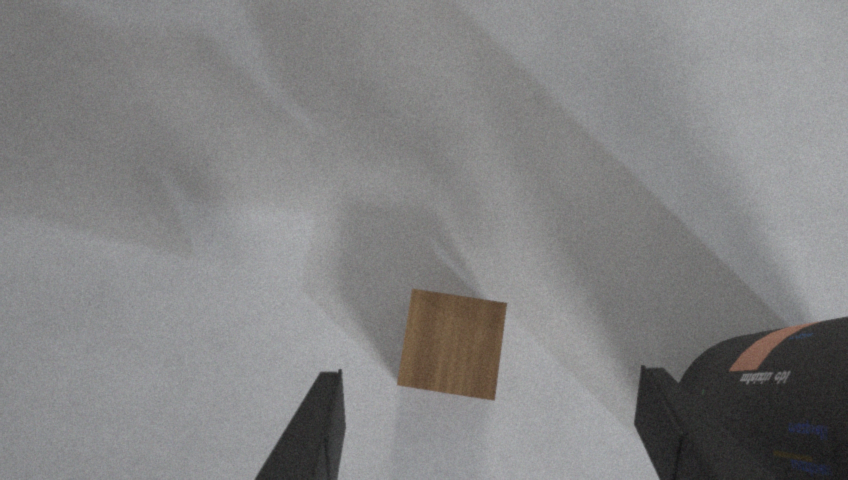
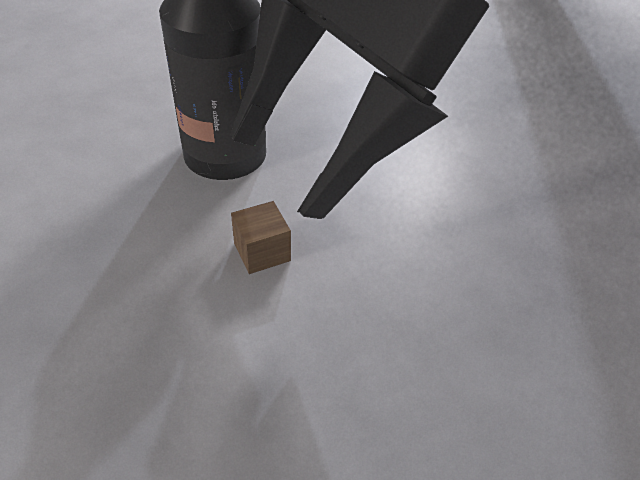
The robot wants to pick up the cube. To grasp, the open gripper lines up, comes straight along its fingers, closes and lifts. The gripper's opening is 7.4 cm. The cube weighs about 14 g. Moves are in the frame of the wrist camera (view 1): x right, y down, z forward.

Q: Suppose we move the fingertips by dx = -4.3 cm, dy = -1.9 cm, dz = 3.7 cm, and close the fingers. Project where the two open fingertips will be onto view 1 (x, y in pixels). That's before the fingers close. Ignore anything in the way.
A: (218, 308) and (458, 305)

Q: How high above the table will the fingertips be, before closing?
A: 2.0 cm

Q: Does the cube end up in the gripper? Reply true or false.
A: false
